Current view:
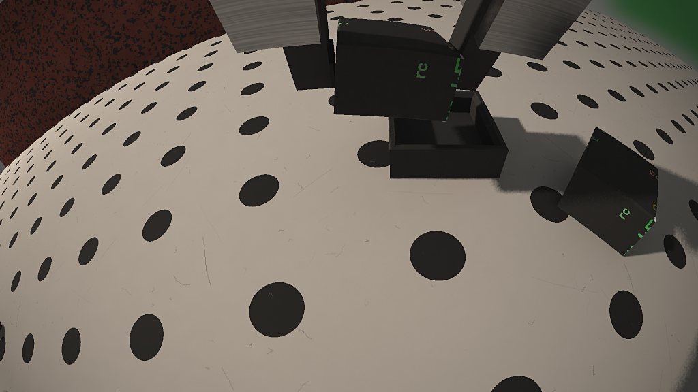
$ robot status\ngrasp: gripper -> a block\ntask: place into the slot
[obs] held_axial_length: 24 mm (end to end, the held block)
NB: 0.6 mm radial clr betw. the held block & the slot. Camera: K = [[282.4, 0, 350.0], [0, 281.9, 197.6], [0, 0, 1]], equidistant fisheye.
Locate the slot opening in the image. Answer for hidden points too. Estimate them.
(441, 114)
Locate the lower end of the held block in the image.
(385, 92)
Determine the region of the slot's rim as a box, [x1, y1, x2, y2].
[396, 93, 495, 142]
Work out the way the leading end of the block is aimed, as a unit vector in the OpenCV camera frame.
[-0.06, 0.67, 0.74]
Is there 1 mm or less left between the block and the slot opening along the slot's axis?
no
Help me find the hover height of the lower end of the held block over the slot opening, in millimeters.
16 mm
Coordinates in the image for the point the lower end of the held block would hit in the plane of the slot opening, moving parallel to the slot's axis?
(386, 127)
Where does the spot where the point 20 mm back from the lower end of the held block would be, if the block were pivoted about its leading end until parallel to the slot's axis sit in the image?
(382, 41)
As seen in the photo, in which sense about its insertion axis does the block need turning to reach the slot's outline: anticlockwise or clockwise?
clockwise
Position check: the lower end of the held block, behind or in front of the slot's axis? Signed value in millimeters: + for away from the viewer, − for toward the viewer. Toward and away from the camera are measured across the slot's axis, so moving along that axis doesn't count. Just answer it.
-12
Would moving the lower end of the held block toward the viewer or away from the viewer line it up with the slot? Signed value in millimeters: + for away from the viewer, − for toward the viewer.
12
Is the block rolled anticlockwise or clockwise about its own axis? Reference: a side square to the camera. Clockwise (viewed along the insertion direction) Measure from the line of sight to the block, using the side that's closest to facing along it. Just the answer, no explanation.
anticlockwise
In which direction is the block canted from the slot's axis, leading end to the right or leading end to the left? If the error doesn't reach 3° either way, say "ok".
left
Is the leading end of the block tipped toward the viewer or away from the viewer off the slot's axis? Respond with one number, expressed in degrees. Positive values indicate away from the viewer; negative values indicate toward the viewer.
-4
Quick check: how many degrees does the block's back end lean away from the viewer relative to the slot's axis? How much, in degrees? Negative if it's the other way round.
4
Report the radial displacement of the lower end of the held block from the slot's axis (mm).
26 mm
